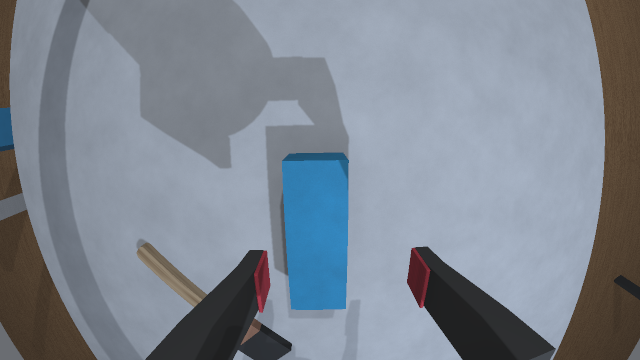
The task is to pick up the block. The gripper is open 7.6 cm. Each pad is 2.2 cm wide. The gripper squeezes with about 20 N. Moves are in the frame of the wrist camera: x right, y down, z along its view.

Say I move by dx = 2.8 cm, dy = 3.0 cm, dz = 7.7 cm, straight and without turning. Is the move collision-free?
No.

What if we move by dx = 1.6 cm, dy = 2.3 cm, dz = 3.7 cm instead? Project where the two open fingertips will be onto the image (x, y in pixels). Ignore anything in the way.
(302, 284) and (411, 279)

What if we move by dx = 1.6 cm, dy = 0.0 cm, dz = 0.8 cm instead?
(298, 264) and (429, 259)
